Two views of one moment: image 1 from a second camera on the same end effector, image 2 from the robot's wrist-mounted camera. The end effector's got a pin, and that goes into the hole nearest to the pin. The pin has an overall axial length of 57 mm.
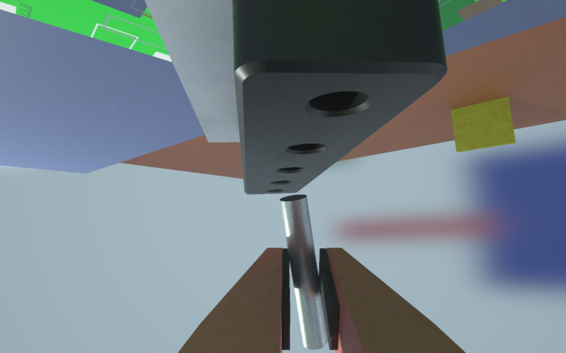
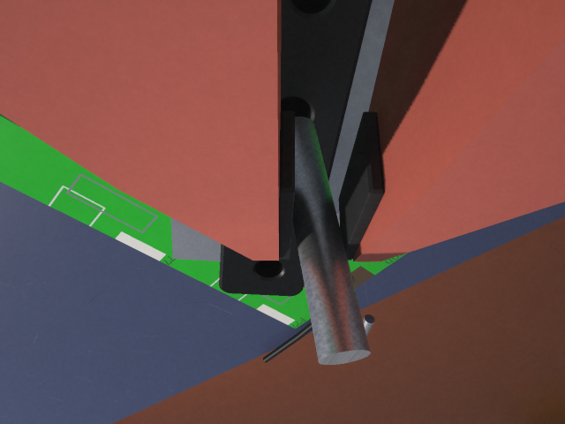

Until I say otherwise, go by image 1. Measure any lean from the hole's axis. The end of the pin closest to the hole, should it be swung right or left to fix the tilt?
It should be swung right.
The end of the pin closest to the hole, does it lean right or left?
It leans left.
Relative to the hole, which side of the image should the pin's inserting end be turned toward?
Right
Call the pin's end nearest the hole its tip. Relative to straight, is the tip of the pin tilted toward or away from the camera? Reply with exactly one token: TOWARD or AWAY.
TOWARD
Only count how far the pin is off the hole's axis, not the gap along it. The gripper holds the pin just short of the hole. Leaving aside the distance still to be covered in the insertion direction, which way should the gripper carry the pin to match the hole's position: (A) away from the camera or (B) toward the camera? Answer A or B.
A
